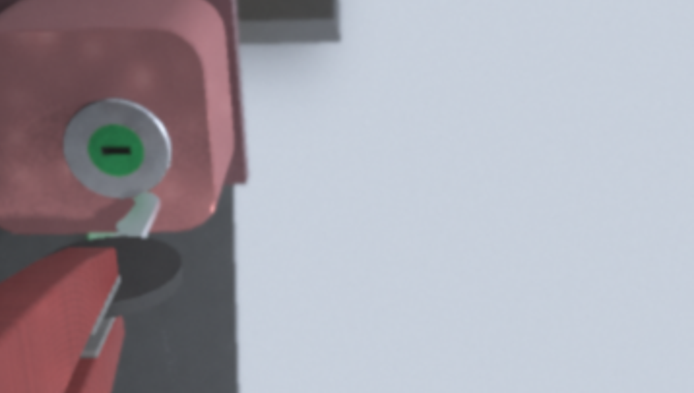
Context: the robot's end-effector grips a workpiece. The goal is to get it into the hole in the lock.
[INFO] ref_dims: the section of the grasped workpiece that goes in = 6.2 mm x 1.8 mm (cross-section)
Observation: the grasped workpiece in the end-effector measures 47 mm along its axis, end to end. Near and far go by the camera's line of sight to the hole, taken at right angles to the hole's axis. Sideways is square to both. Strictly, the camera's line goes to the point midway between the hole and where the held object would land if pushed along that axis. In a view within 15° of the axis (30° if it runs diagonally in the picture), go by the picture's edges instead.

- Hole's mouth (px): x=116, y=150
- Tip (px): x=147, y=196
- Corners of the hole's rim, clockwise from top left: x=100, y=146, x=130, y=145, x=131, y=154, x=101, y=155
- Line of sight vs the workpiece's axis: 26°
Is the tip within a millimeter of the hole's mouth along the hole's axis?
No
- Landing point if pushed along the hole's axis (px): x=156, y=179
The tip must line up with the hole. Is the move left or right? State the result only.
Left
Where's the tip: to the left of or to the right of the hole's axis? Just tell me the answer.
Right
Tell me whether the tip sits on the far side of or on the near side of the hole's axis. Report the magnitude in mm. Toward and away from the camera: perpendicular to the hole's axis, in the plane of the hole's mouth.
Far side, 1.7 mm
